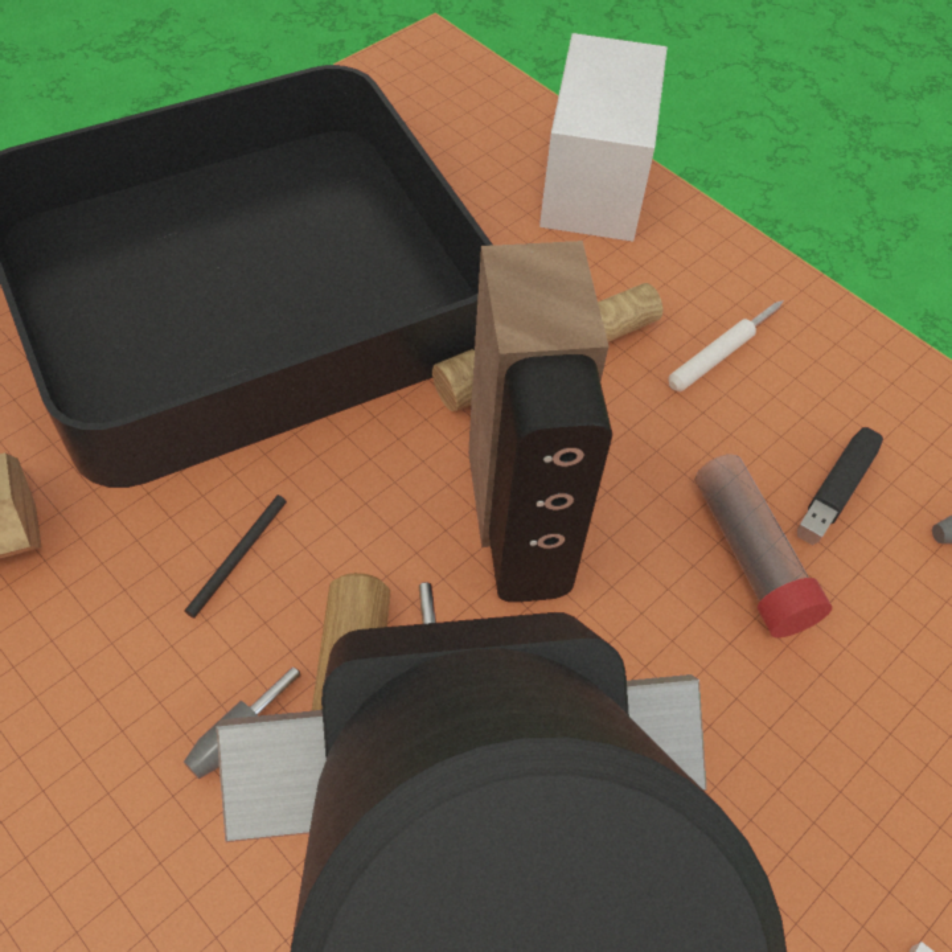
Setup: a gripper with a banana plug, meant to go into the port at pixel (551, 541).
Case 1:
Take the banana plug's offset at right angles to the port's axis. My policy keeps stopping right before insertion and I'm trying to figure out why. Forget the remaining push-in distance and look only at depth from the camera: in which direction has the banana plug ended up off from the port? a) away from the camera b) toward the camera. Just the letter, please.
a

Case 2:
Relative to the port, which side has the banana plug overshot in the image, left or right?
Left
